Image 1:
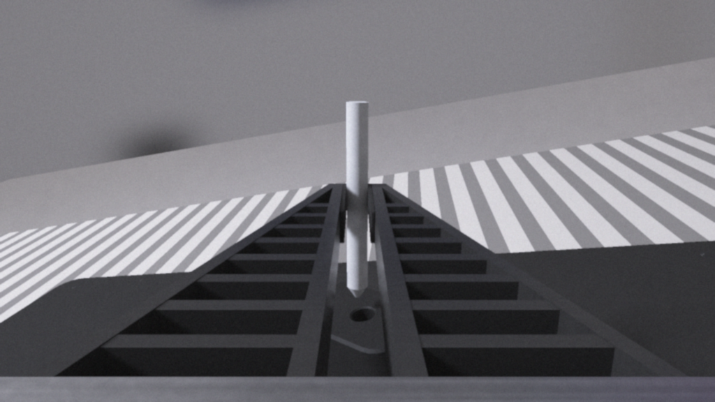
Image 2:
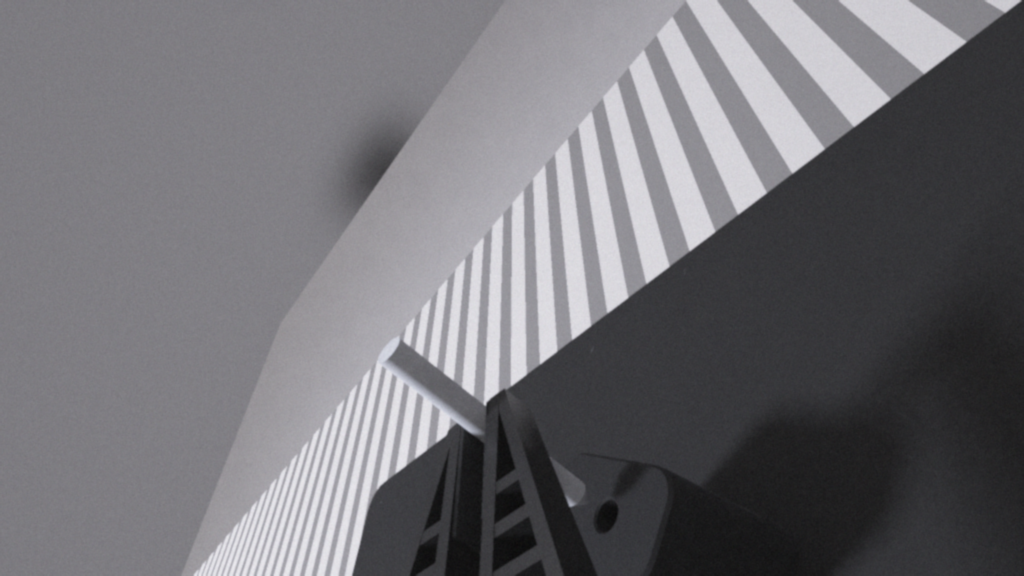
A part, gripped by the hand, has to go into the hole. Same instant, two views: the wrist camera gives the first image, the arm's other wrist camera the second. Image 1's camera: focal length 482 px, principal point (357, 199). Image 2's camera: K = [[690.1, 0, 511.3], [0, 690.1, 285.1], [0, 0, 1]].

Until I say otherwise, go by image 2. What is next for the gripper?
Swing the part's tail end 11° down in the image and 4° farther from the camera, pivoting on its tip. Shift the part 1 mm down in the image and 2 mm closer to the camera. Then push it straight in.
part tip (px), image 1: (357, 296)
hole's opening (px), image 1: (362, 313)
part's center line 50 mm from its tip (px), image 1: (357, 153)
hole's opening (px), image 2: (605, 515)
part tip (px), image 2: (585, 502)
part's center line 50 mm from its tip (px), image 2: (442, 391)
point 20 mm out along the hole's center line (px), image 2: (543, 487)
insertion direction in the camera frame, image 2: [0.81, 0.46, 0.37]
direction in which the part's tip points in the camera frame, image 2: [0.69, 0.62, 0.38]
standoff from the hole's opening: 6 mm
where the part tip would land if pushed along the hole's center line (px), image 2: (602, 509)
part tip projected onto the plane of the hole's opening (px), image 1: (360, 310)

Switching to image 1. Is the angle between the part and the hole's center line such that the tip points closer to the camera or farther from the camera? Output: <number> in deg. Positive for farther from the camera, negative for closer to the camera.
-3

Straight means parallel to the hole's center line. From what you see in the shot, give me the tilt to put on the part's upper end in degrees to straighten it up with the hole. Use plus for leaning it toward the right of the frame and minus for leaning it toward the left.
-11°

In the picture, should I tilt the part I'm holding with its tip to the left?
No
